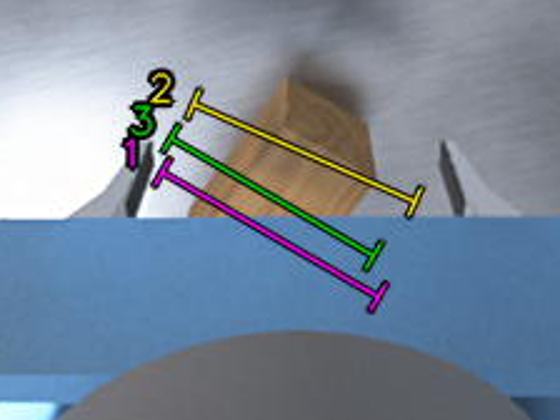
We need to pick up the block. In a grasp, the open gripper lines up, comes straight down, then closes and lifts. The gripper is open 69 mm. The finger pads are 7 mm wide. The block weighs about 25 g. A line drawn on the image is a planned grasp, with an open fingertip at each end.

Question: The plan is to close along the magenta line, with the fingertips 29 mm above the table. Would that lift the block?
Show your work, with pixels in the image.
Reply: Open fingertips: [162, 172] and [378, 297]
Way in: clear.
Between the pads: nothing. They close 3 mm short of it.
Answer: No.
